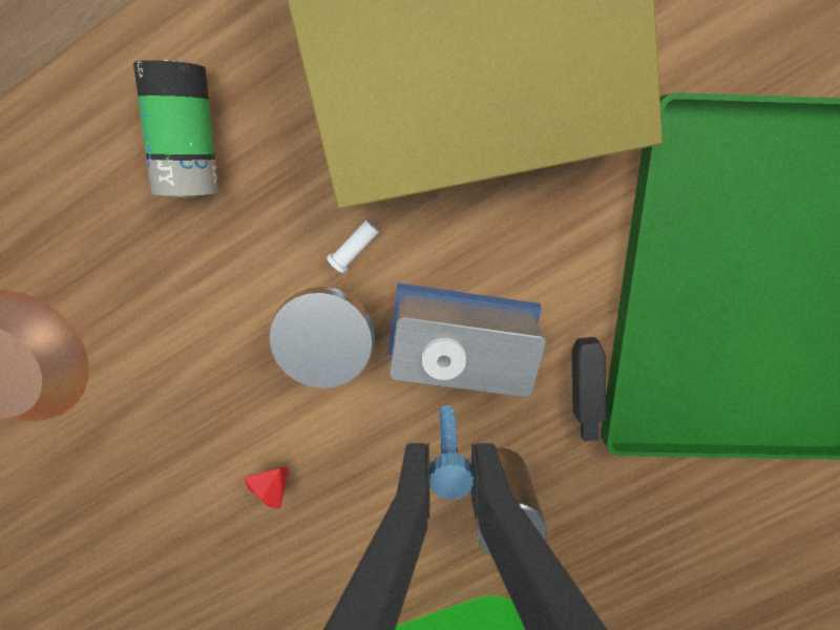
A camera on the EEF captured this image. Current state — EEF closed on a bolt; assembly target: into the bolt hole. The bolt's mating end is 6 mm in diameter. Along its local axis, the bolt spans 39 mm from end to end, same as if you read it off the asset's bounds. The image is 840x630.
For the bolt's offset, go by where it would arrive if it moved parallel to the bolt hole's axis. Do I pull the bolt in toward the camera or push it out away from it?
Pull it in toward the camera, 6 mm.

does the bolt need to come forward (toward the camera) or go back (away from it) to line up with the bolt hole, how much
forward, 6 mm
